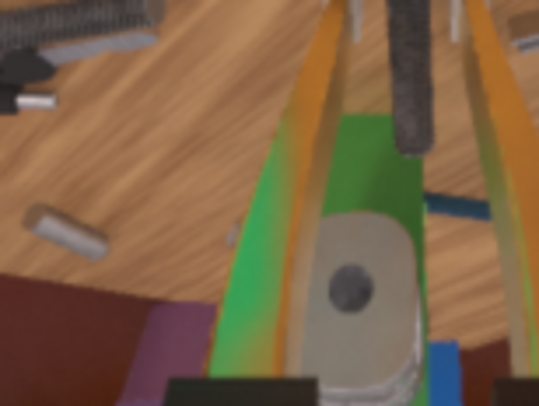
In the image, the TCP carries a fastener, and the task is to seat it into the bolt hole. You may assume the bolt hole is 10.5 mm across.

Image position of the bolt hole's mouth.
[350, 288]

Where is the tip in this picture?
[414, 143]

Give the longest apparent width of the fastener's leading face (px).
40

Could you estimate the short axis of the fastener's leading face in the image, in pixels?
29

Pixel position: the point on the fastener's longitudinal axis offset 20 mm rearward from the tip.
[411, 74]

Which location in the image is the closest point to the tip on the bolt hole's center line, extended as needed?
[344, 268]

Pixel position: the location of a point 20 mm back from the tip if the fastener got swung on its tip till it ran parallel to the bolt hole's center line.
[410, 105]

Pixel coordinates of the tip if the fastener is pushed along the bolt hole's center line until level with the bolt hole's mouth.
[417, 168]

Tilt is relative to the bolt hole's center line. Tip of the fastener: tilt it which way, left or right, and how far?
5° to the right

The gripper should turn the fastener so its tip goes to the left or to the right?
So the tip goes to the right.

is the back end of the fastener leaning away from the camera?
yes

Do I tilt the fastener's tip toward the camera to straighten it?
No.

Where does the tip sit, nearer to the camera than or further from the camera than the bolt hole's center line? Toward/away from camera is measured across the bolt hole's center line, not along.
Further

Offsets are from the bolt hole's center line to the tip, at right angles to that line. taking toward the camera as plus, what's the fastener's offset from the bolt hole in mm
-23.2 mm
